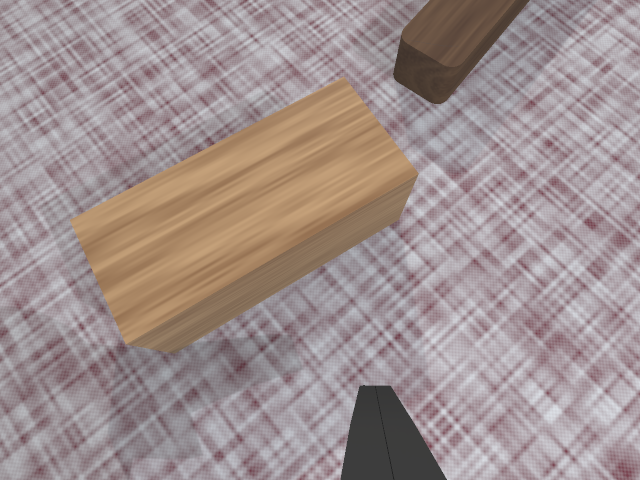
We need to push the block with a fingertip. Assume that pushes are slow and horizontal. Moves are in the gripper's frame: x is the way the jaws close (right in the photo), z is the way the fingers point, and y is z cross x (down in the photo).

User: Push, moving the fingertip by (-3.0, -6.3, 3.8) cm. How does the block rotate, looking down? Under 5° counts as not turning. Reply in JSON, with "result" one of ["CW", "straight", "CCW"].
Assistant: {"result": "CCW"}
